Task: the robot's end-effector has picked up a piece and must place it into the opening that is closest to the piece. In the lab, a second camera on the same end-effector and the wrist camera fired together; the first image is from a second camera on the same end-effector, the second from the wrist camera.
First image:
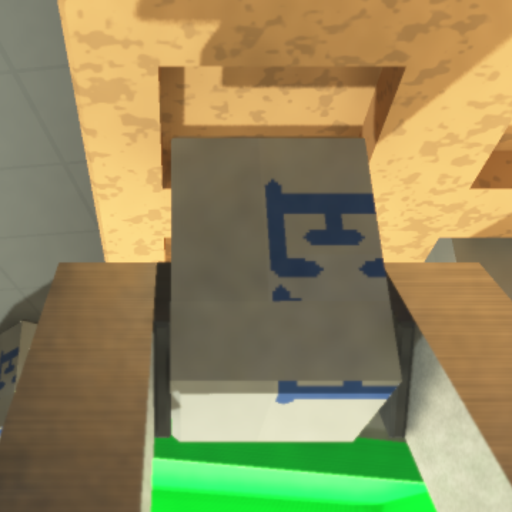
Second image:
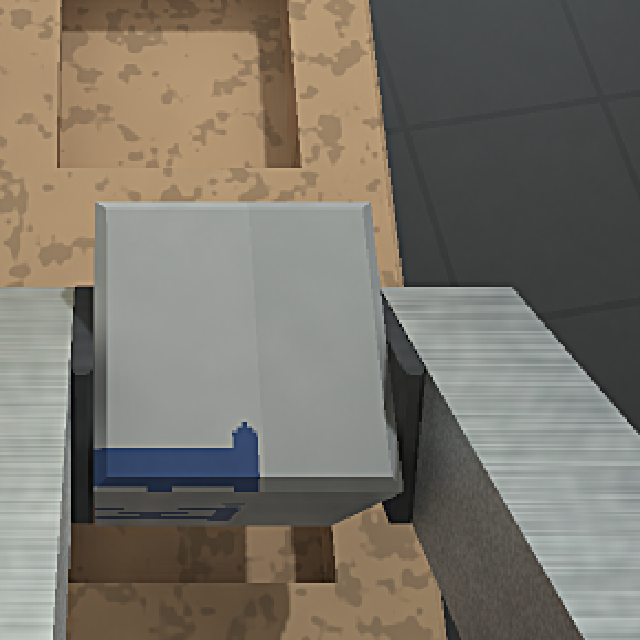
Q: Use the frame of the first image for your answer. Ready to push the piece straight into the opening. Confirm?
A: Yes. It's lined up and straight, so slide it straight in.

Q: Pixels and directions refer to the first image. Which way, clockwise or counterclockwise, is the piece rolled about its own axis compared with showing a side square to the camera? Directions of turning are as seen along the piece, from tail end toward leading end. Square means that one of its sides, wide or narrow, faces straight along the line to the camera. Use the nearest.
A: Clockwise
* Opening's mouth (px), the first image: (270, 134)
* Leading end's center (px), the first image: (259, 179)
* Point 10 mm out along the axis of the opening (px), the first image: (275, 202)
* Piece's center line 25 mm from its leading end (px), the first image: (272, 376)
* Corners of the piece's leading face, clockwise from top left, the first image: (179, 136), (354, 135), (326, 216), (179, 216)
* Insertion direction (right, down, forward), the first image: [0.00, -0.84, 0.55]
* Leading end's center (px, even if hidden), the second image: (207, 408)
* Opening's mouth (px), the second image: (187, 434)
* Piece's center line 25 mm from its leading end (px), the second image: (234, 349)
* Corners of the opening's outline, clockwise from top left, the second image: (54, 300), (313, 300), (337, 582), (48, 582)
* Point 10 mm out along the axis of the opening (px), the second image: (195, 416)
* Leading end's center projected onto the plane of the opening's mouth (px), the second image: (202, 419)
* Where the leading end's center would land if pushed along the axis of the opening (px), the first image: (256, 140)
